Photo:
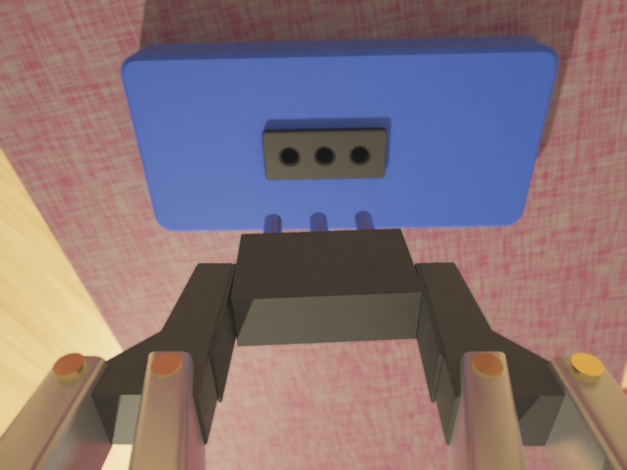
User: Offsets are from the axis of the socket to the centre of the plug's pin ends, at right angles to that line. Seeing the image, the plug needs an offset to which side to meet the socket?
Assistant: The right
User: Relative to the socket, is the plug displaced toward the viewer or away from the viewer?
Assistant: Away from the viewer
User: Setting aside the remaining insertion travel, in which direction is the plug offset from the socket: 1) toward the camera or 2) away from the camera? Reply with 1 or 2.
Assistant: 2
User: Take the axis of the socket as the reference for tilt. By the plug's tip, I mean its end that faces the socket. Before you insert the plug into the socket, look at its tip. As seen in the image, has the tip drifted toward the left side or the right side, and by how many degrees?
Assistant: The left side, 3 degrees
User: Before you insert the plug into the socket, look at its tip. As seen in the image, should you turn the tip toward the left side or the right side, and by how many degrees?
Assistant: The right side, 3 degrees
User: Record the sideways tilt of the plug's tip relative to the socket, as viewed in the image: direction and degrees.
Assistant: Left, 3°
